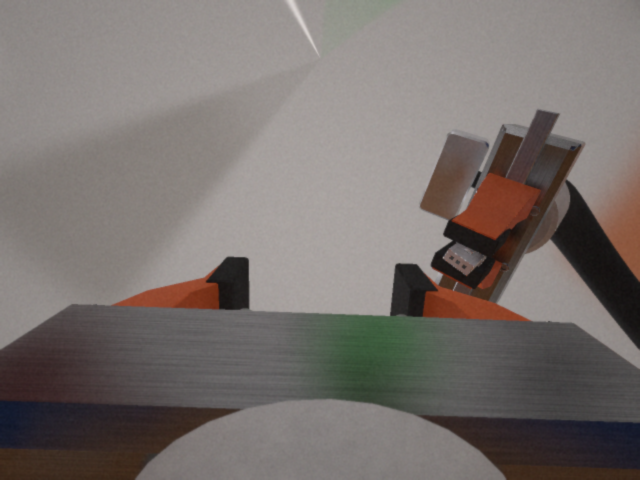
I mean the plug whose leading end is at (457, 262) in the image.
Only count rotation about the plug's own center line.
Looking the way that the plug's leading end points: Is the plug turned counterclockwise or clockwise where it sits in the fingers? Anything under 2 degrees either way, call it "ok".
counterclockwise
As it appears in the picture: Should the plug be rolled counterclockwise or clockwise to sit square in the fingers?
counterclockwise
